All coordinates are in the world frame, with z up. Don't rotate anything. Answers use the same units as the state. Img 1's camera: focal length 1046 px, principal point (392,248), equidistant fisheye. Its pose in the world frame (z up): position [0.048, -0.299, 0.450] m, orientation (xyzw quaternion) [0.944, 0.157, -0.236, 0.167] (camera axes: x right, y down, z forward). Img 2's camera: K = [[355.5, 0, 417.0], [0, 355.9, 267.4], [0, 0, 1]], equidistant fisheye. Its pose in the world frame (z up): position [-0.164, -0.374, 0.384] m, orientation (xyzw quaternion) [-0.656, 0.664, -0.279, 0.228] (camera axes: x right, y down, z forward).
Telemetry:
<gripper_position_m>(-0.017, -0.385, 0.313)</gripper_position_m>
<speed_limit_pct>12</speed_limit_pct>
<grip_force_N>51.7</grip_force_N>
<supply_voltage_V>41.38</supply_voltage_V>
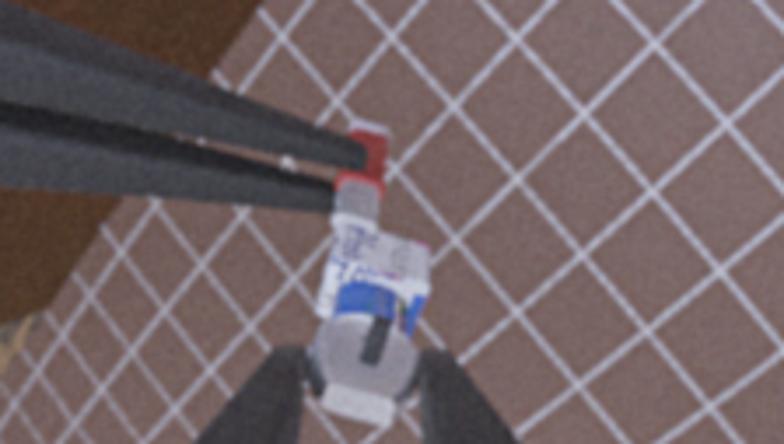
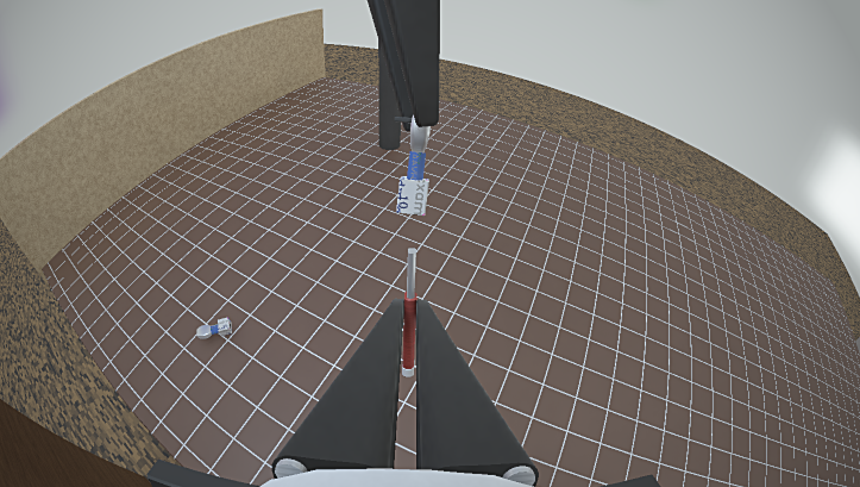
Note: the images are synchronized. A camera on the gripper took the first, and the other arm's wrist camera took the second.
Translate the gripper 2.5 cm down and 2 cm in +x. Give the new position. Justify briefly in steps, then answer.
Now at (-0.017, -0.385, 0.313)
Move by (0.020, 0.000, -0.025)
x: -0.017 + 0.020 = 0.003
y: -0.385 + 0.000 = -0.385
z: 0.313 - 0.025 = 0.288
Answer: (0.003, -0.385, 0.288)
